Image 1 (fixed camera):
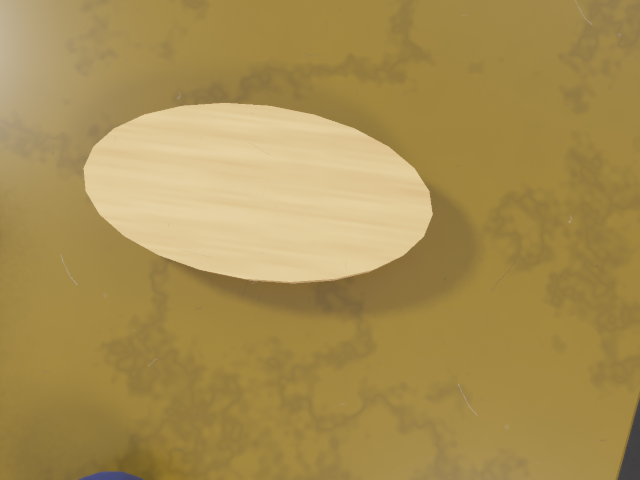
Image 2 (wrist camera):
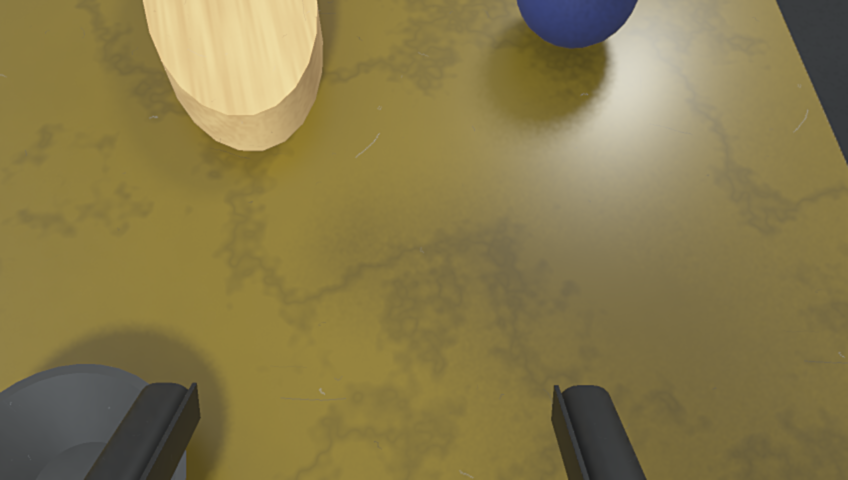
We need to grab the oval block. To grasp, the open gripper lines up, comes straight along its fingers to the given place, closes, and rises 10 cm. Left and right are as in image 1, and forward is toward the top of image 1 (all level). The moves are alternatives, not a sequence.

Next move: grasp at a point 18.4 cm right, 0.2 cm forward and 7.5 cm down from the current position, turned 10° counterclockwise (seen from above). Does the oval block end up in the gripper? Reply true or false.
false

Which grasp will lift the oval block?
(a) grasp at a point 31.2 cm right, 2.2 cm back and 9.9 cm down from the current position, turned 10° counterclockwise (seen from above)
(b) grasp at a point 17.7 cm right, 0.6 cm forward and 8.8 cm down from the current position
(a)

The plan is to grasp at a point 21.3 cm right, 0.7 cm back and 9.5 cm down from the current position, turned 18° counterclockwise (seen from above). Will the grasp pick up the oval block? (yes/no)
yes

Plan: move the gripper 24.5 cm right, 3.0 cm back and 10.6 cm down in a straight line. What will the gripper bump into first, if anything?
The oval block
